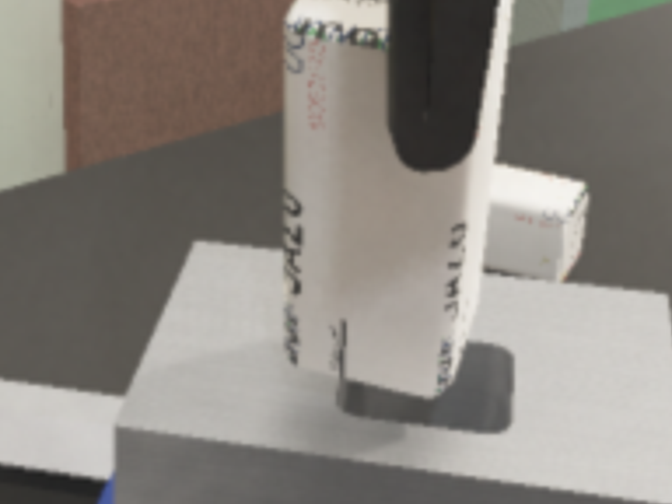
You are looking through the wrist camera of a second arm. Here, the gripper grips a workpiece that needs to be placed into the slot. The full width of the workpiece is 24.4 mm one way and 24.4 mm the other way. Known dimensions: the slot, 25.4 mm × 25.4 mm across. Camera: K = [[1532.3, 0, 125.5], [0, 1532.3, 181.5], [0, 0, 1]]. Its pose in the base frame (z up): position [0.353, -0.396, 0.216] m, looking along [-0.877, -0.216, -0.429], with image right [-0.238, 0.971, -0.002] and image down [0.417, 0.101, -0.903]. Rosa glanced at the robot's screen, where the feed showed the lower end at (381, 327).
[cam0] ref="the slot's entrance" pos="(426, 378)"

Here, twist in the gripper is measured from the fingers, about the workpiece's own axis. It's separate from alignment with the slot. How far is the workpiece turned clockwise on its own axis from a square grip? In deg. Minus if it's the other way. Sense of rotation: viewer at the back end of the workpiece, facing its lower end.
27
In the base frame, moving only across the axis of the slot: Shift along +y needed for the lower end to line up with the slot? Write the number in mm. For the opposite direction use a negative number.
7.2
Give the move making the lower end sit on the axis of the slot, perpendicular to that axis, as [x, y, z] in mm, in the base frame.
[-1.7, 7.2, 0.0]
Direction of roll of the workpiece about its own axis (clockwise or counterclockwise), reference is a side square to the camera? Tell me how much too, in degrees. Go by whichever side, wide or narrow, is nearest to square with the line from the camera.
Clockwise, 12°
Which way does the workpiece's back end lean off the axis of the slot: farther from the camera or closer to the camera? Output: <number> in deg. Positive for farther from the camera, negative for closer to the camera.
-14
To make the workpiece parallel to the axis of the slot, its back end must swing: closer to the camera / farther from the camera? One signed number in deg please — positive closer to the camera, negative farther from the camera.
-14
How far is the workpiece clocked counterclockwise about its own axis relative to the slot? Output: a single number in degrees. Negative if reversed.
-8
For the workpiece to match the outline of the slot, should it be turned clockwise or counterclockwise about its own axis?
Counterclockwise
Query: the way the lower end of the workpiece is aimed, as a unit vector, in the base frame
[-0.25, 0.00, -0.97]
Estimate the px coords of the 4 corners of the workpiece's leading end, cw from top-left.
(328, 261), (476, 293), (441, 400), (283, 362)
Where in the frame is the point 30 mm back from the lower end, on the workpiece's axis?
(391, 169)
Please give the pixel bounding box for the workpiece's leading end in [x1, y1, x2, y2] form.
[283, 261, 476, 400]
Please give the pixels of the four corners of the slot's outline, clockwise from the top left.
(351, 325), (515, 346), (511, 438), (331, 413)
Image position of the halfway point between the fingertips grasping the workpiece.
(397, 76)
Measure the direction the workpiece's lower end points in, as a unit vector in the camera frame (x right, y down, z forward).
[0.06, 0.77, 0.63]
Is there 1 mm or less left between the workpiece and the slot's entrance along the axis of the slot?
No
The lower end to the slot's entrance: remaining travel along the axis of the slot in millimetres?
8.9 mm
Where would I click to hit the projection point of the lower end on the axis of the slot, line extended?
(431, 327)
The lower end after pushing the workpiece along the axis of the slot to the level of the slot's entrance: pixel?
(377, 378)
